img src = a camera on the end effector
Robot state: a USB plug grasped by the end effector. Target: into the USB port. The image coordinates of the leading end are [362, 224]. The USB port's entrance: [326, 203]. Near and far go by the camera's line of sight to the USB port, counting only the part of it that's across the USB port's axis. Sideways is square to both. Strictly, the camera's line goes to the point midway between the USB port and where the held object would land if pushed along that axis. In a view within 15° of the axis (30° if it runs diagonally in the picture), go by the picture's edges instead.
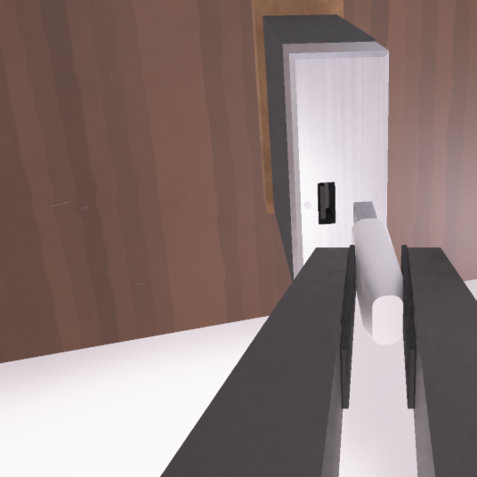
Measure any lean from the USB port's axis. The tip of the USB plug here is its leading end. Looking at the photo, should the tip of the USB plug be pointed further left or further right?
It should be pointed further left.
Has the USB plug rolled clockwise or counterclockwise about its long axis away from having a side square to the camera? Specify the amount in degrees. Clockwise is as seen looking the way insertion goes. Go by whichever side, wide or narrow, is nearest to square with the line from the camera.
13° clockwise
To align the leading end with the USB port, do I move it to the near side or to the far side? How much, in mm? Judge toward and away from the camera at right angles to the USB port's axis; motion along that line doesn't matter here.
2.5 mm to the far side
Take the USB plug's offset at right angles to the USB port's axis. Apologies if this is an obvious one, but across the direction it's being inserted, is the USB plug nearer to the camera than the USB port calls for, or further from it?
nearer
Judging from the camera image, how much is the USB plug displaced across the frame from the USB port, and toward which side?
6.0 mm toward the right
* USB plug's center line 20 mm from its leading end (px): [373, 265]
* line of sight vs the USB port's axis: 23°
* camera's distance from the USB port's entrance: 18.7 cm
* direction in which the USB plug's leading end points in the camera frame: [-0.13, -0.44, 0.89]
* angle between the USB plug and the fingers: 8°
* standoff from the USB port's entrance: 26.8 mm
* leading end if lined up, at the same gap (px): [344, 243]
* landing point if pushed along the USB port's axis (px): [342, 186]
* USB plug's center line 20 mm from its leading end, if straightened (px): [382, 260]
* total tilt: 6°
